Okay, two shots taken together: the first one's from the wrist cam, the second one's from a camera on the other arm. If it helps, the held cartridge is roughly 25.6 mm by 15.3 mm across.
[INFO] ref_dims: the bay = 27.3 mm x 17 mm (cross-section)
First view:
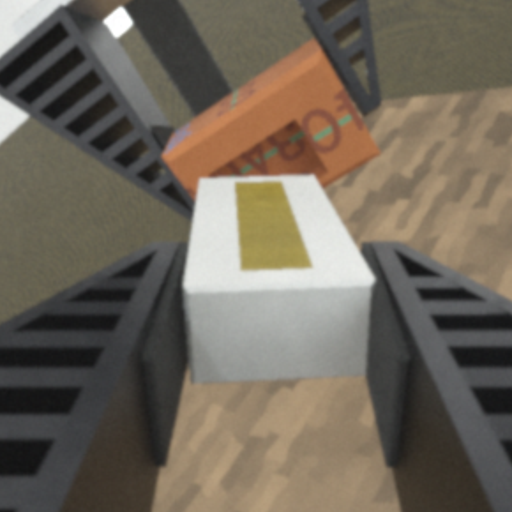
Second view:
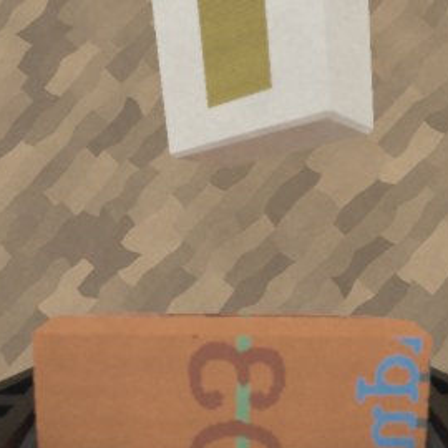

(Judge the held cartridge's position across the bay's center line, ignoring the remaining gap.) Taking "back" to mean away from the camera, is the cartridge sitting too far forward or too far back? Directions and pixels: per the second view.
too far forward

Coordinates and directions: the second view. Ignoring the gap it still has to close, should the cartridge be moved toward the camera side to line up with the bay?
No

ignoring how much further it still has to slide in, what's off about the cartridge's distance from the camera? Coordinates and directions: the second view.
it's too close

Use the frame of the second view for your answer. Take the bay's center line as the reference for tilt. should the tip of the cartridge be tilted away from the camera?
no

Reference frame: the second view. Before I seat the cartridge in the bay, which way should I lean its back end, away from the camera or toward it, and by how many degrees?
Away from the camera, by 3 degrees.

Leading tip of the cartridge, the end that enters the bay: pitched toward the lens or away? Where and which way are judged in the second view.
Away

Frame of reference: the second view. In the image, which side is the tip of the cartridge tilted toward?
Right

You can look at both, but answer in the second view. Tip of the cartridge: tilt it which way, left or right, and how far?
6° to the left

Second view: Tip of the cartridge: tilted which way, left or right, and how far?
6° to the right

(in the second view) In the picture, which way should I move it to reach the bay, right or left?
left

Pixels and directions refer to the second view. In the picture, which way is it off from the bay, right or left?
right
